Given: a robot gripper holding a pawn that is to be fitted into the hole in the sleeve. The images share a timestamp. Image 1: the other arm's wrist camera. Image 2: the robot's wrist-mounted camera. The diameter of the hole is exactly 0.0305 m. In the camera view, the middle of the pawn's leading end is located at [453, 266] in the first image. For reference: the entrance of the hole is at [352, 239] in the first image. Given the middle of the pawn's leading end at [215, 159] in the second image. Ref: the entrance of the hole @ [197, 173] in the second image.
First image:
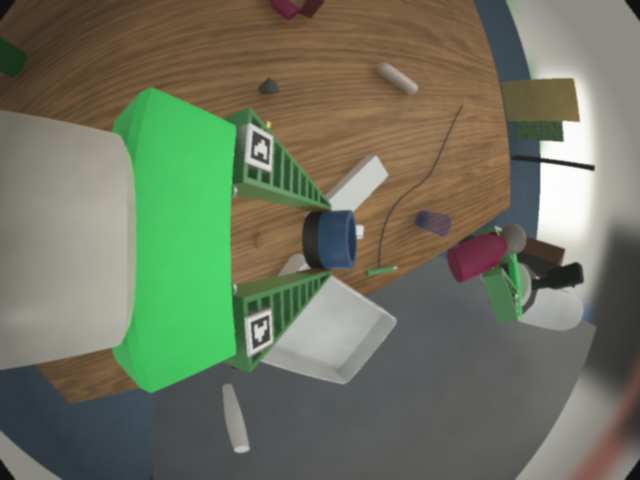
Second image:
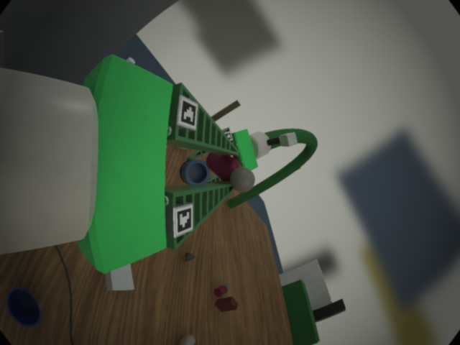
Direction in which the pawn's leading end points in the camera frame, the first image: [-0.92, 0.35, 0.17]
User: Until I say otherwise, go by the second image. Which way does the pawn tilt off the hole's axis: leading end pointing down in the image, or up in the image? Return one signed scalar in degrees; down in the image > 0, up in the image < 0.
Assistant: -20
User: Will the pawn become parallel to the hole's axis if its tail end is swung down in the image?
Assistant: No
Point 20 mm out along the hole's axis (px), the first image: [380, 238]
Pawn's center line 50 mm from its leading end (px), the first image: [509, 240]
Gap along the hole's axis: 71.1 mm
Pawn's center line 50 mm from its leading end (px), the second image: [240, 178]
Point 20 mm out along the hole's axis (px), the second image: [203, 173]
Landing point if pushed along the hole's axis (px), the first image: [352, 267]
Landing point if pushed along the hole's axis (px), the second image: [193, 160]
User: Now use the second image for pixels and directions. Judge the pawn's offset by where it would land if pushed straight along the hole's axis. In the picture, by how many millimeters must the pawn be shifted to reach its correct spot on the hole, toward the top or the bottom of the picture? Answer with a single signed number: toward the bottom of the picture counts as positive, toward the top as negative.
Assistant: +18.1 mm
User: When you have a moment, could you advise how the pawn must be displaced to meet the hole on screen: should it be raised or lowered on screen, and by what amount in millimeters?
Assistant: Lowered, 18.1 mm
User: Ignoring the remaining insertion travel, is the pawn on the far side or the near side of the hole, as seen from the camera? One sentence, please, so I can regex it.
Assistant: It is on the near side.
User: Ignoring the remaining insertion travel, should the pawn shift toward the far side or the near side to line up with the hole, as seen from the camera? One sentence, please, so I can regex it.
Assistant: It should shift toward the far side.
